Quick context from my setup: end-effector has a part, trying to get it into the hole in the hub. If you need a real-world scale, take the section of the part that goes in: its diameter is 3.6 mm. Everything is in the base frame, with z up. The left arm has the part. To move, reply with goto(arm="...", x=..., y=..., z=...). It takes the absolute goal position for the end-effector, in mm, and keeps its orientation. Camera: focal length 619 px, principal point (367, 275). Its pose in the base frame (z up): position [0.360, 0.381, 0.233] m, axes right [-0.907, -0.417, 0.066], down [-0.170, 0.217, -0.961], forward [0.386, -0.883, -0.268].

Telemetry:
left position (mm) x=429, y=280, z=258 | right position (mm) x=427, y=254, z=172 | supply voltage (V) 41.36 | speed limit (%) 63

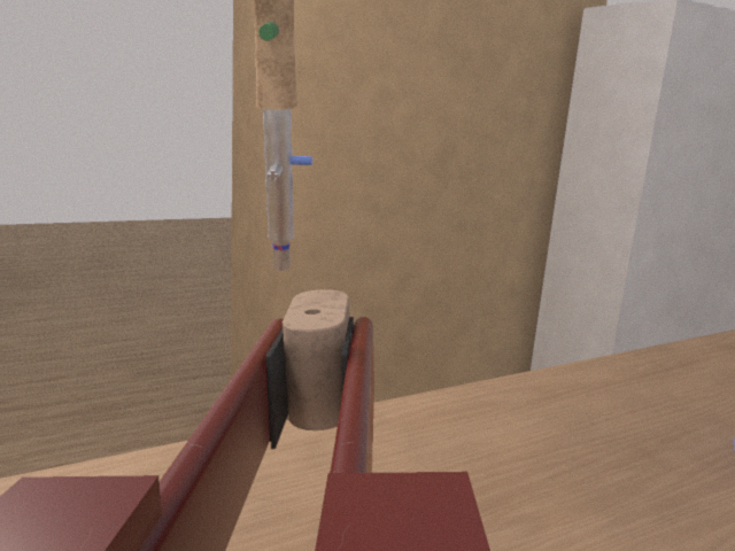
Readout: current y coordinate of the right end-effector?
254 mm
